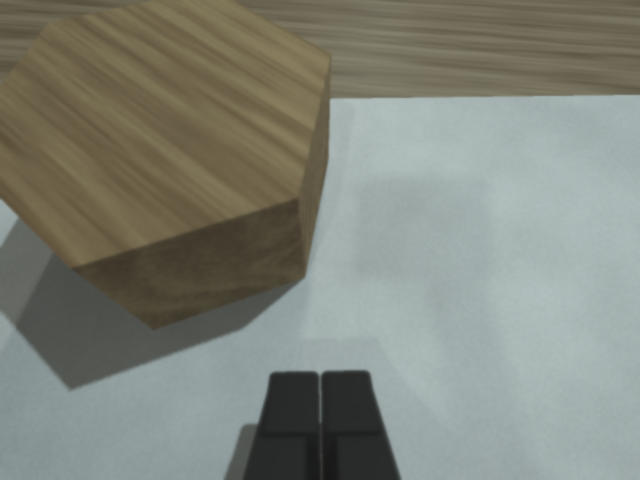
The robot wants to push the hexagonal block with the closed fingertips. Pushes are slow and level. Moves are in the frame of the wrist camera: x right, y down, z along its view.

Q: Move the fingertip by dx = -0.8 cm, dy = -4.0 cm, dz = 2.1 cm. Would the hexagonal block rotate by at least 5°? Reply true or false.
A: true
